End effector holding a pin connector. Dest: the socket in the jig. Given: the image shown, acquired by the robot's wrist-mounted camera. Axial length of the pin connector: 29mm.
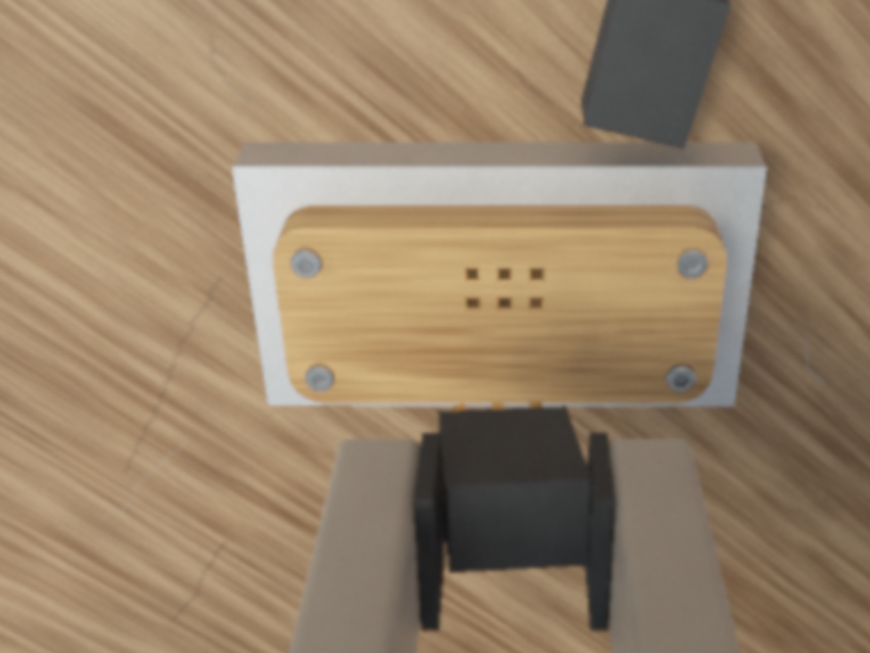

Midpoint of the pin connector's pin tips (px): (497, 425)
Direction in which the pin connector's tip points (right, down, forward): [-0.10, -0.47, 0.88]
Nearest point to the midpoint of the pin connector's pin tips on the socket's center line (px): (502, 421)
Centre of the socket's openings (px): (504, 289)

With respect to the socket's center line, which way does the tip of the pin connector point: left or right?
Left

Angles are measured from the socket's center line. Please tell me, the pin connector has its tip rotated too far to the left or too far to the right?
Too far to the left.
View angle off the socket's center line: 27°

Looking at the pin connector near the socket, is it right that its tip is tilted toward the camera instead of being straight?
No

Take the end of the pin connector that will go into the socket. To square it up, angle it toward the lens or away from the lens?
Toward the lens

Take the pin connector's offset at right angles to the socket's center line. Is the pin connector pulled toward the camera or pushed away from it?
pushed

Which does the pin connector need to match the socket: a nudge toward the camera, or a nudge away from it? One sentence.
It needs a nudge toward the camera.
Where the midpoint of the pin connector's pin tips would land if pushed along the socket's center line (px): (501, 293)
